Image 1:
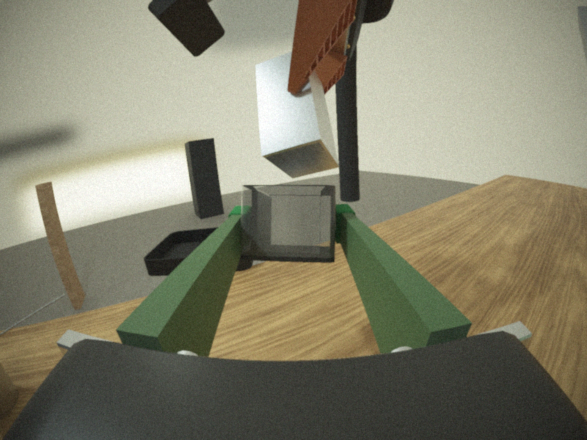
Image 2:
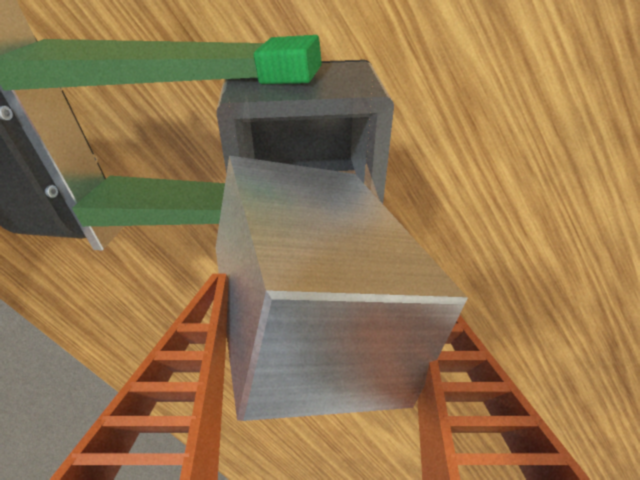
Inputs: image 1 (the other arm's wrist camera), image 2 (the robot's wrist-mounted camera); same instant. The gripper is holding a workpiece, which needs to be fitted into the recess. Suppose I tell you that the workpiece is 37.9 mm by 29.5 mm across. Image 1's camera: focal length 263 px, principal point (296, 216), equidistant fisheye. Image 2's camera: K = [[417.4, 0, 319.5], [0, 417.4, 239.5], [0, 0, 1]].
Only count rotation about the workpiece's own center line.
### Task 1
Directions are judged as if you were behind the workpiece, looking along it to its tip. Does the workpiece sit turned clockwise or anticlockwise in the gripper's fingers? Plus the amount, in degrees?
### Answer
Clockwise, 14°

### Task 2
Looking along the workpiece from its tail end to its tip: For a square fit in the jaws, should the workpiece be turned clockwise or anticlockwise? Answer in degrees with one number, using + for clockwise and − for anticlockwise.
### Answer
-14

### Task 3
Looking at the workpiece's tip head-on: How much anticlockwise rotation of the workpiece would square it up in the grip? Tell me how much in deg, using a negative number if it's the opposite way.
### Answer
-14

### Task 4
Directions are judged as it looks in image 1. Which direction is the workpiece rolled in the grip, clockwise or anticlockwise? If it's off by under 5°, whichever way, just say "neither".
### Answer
Anticlockwise
